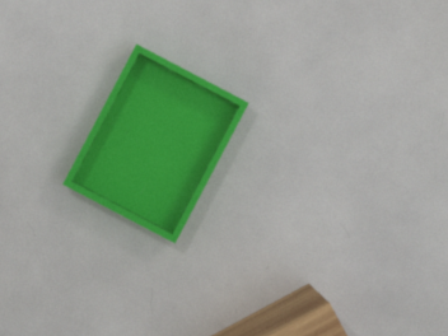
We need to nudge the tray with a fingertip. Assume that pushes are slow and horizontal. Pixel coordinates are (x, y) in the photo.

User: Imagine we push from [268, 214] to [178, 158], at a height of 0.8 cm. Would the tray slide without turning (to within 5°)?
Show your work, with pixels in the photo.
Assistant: In the photo, it goes mostly left.
The center of mass is at [155, 143].
The push's line passes through the center of mass.
Pushing left, through the center of mass, slides it with almost no turn.
Answer: Yes
